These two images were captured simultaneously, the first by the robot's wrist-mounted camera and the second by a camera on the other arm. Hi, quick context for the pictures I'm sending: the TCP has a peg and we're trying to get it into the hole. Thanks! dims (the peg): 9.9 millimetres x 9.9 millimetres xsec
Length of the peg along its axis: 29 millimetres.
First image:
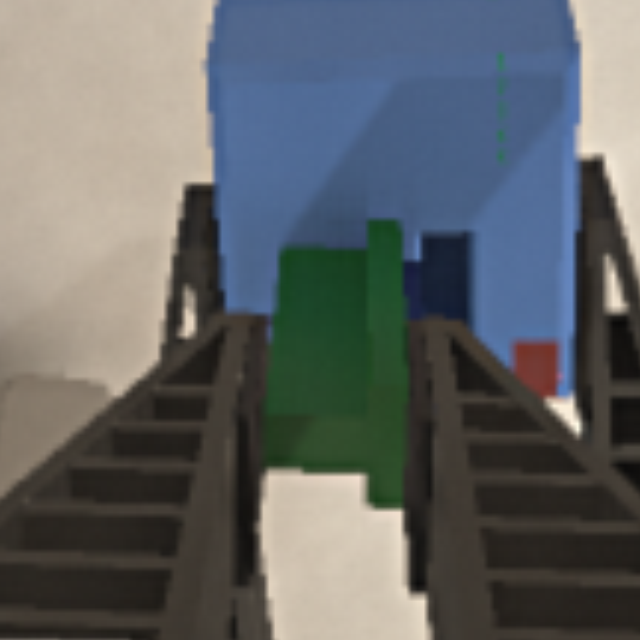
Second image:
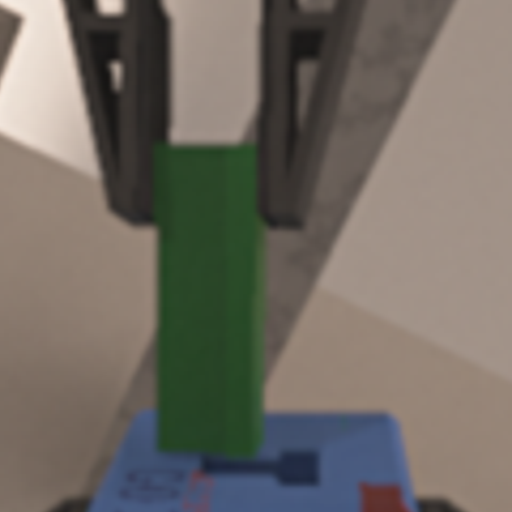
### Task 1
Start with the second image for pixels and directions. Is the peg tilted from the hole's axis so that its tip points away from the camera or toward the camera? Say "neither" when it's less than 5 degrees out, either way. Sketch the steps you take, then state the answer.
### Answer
If it were straight, the peg would be seen about 73° from end-on
It's seen about 80° from end-on
Its tail end leans 80 - 73 = 7° away from the camera, so its tip points toward the camera
Final answer: toward

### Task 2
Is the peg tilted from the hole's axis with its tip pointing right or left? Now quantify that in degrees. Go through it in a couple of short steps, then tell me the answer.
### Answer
Tip at [209, 449]
20 mm back along its center line: [209, 244]
If it were straight, that would be at [207, 246]
The difference has a component of 2.2 px right
At about 10.48 px/mm, that's 2.2 / 10.48 = 0.2 mm
Its tail end leans asin(0.2 / 20) = 1° that way, so its tip points left
Final answer: left, 1 degree

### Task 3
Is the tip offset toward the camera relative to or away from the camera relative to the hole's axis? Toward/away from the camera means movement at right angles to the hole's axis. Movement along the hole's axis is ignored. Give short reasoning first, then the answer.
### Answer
The second image: tip at [209, 449], hole at [262, 465]
The first image: tip at [339, 272], hole at [403, 294]
Let g be the gap along the axis, d the offset away from the second image's camera, and s the offset to the right in the second image
s ≈ -5.2 mm
In the second image it looks 1.6 mm out along the axis: 0.95 g + 0.3 d + 0.01 s = 1.6
In the first image it looks -2.0 mm out along the axis: 0.53 g - 0.85 d - 0.05 s = -2.0
Solving: g = 0.8 mm, d = 3.1 mm
Final answer: away
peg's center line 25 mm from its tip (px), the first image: [335, 415]
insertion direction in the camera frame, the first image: [0.05, -0.52, 0.85]
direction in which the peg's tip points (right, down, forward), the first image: [0.06, -0.41, 0.91]
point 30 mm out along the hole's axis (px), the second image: [262, 149]
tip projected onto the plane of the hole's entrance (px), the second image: [209, 456]
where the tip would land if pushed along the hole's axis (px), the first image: [339, 268]

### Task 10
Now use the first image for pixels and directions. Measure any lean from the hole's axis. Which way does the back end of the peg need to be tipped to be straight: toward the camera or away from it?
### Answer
The back end needs to be tipped away from the camera.

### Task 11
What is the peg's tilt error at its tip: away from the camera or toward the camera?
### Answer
The tip is off by 7° away from the camera.
